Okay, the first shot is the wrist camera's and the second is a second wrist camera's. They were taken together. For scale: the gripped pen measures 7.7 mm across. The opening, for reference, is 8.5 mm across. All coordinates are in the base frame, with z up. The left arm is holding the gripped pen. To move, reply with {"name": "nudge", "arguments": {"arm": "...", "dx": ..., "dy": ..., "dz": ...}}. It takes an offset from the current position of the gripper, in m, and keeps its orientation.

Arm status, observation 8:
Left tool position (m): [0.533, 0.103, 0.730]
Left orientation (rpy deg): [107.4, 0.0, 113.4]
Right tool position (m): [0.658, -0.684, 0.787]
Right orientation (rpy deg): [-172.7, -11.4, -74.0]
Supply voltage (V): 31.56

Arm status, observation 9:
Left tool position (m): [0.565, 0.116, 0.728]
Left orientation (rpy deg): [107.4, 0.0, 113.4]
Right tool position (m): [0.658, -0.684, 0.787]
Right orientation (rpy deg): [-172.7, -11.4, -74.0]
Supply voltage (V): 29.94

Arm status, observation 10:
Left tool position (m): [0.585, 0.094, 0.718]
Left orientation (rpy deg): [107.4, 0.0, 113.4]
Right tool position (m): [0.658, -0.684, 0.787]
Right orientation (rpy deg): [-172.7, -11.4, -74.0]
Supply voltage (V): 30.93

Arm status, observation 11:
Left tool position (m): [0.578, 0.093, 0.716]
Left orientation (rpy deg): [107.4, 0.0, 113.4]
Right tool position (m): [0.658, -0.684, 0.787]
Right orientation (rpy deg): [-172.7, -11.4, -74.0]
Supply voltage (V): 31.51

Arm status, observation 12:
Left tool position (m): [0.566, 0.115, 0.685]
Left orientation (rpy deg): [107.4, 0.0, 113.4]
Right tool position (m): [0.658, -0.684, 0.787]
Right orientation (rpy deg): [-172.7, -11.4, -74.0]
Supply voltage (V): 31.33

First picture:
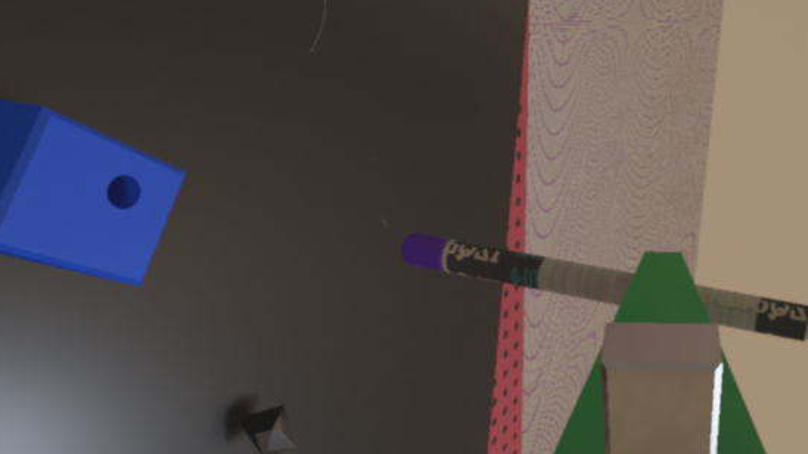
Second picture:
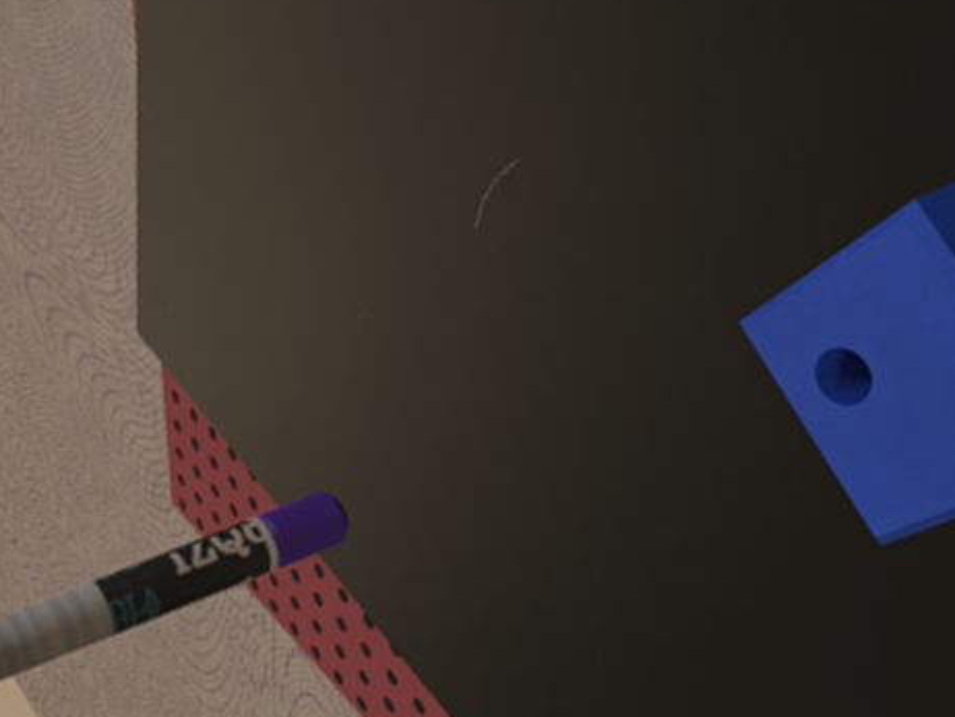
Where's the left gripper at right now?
[0.566, 0.115, 0.685]

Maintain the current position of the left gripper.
{"name": "nudge", "arguments": {"arm": "left", "dx": 0.000, "dy": 0.000, "dz": 0.000}}

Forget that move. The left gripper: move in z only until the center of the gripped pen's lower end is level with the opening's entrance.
{"name": "nudge", "arguments": {"arm": "left", "dx": 0.000, "dy": 0.000, "dz": -0.073}}
